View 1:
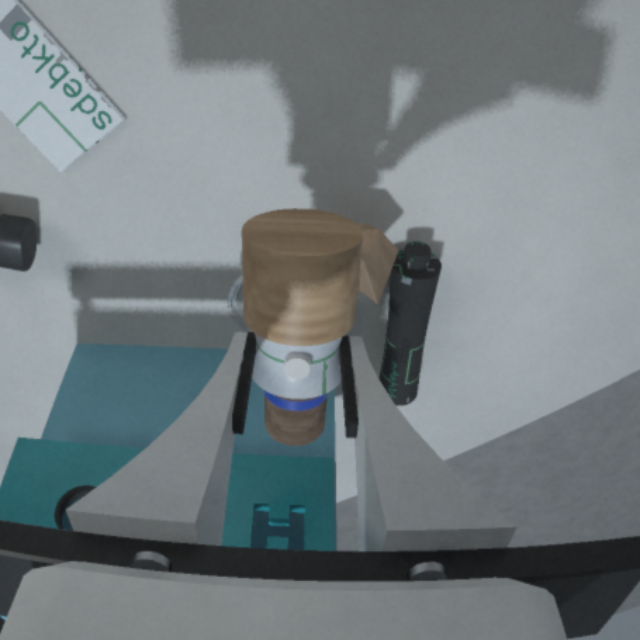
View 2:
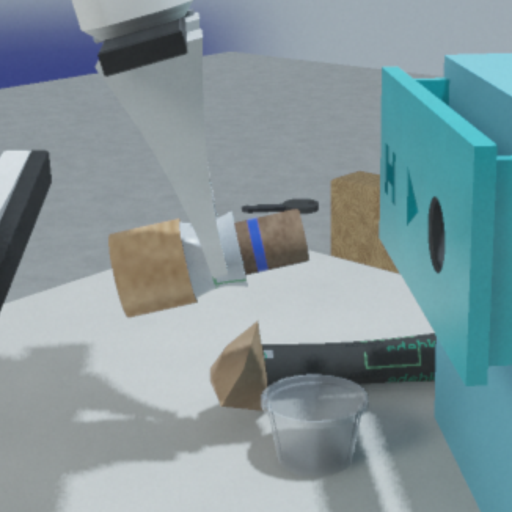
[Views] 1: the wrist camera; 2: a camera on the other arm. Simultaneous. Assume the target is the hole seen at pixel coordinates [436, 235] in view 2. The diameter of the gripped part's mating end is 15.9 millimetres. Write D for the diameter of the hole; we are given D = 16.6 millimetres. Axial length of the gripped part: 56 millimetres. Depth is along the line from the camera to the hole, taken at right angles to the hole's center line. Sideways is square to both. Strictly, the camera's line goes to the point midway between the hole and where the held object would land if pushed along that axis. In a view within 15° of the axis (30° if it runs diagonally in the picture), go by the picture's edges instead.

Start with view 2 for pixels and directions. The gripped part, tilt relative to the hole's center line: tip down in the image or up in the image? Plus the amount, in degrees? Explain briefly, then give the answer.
Tip at [304, 234]
50 mm back along its center line: [137, 271]
If it were straight, that would be at [133, 241]
The difference has a component of 30.6 px down in the image
At about 3.43 px/mm, that's 30.6 / 3.43 = 8.9 mm
Its tail end leans asin(8.9 / 50) = 10° that way, so its tip points up in the image
Answer: 10° up
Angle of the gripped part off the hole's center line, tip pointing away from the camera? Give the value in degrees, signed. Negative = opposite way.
-3
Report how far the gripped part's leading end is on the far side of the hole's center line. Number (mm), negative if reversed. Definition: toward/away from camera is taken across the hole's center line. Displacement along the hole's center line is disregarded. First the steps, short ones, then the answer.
View 2: tip at [304, 234], hole at [436, 235]
View 1: tip at [294, 425], hole at [82, 511]
Let g be the gap along the axis, d the offset away from view 2's camera, and s the offset downward in view 2
s ≈ -1.4 mm
In view 2 it looks 38.5 mm out along the axis: 0.98 g + 0.22 d = 38.5
In view 1 it looks 58.0 mm across the axis (right is positive): 0.9 d + 0.43 s = 58.0
Solving: g = 24.7 mm, d = 65.1 mm
Answer: 65.1
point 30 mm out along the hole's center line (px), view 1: [49, 458]
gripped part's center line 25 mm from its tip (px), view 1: [297, 349]
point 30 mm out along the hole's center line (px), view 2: [310, 239]
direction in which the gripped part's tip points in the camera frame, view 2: [0.98, -0.22, 0.02]
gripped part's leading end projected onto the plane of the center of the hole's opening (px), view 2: [387, 231]
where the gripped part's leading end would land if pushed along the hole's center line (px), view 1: [292, 472]
